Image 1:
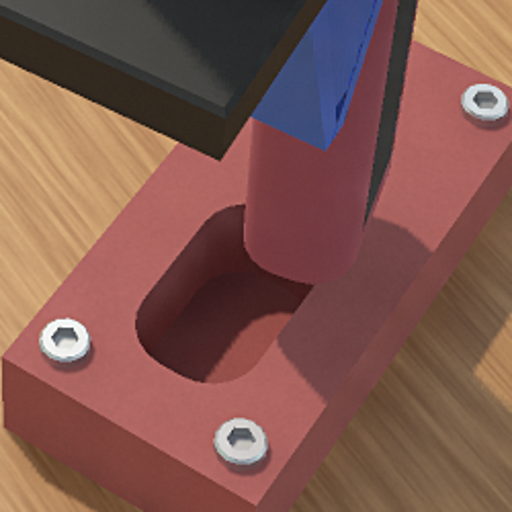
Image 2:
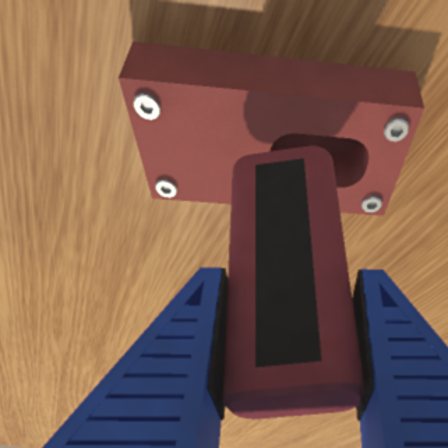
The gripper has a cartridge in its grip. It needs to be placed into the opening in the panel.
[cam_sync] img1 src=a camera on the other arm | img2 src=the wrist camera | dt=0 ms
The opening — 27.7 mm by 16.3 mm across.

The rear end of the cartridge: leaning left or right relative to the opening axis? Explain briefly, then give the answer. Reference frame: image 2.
Tip at (283, 171)
50 mm back along its center line: (291, 348)
If it were straight, that would be at (278, 348)
The difference has a component of 13.7 px right
At about 5.23 px/mm, that's 13.7 / 5.23 = 2.6 mm
Its rear end leans asin(2.6 / 50) = 3° that way, so its tip points left
Answer: Right
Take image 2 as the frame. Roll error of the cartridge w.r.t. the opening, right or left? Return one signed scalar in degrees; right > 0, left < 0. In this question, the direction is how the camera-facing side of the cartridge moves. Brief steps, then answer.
Across its tip, its midline runs from (238, 177) to (329, 165)
Matched to the opening, that would run from (237, 169) to (328, 173)
So it's rolled about 12° left
Answer: -12
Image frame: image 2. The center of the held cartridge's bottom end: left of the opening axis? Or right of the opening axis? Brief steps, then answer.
Tip at (283, 171), opening at (318, 162)
Gap along the axis ≈ 11.7 mm
Pushed straight in, it lands at (284, 141)
Its miss has a component of 34.3 px left
Scale that way ≈ 3.67 px/mm
Offset = 34.3 / 3.67 = 9.3 mm
Answer: Left
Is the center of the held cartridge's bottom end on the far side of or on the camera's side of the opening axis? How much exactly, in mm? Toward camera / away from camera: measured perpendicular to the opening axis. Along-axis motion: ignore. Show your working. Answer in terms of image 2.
Image 2: tip at (283, 171), opening at (318, 162)
Image 1: tip at (318, 200), opening at (230, 290)
Let g be the gap along the axis, d the offset away from image 2's camera, and s the offset to the right in image 2
s ≈ -9.3 mm
In image 2 it looks 1.6 mm out along the axis: 0.61 g + 0.79 d + 0.05 s = 1.6
In image 1 it looks 9.2 mm across the axis (right is positive): -0.94 d - 0.34 s = 9.2
Solving: g = 11.7 mm, d = -6.4 mm
Answer: 6.4 mm to the camera's side
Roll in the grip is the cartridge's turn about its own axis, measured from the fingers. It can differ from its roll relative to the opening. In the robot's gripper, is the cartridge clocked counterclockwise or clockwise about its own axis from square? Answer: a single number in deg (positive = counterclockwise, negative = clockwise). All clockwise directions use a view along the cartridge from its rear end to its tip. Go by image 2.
8
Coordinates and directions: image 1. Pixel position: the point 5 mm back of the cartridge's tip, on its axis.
(321, 176)
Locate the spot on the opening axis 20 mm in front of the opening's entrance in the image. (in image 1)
(241, 192)
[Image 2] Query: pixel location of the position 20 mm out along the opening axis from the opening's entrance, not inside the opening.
(320, 214)
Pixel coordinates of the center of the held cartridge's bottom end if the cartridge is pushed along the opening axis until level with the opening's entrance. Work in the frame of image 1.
(309, 256)
